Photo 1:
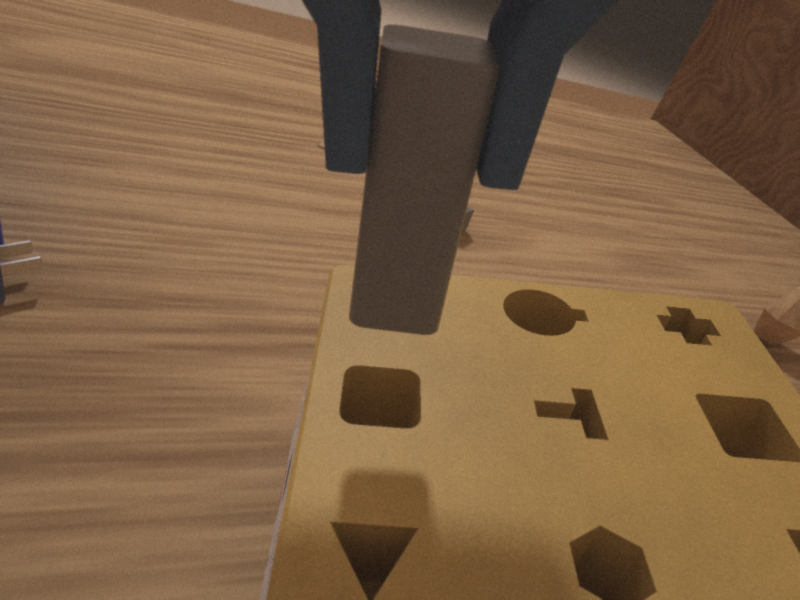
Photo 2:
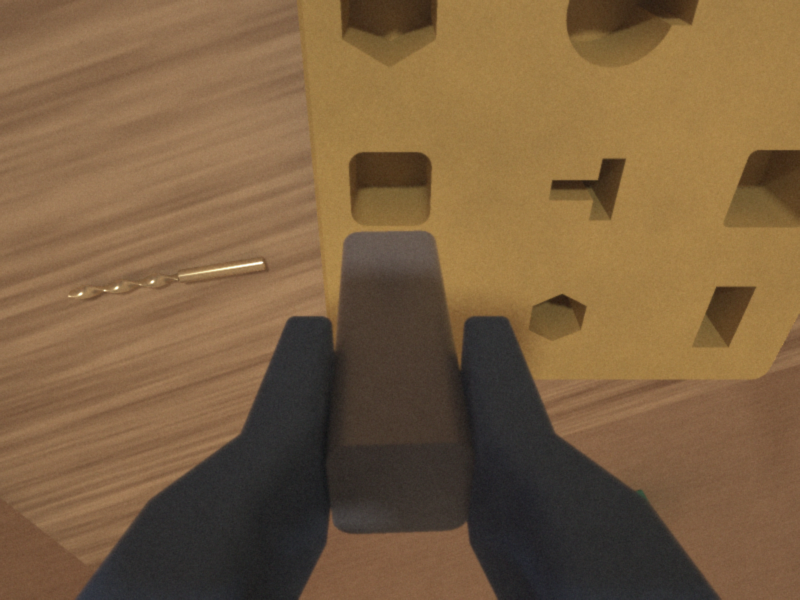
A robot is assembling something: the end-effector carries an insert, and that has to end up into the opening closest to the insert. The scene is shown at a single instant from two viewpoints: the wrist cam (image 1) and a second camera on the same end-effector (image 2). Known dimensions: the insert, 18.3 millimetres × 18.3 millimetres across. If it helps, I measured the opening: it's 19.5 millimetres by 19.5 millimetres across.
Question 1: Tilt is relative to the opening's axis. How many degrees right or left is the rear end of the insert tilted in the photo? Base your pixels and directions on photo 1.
2.1° right.
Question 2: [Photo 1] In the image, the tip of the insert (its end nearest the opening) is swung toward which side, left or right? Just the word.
left
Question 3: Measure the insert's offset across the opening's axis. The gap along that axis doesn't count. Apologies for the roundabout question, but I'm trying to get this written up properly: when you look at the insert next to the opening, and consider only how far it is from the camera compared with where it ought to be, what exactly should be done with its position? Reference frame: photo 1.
Move it farther from the camera
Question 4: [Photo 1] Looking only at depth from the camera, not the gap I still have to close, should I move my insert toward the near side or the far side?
Toward the far side.
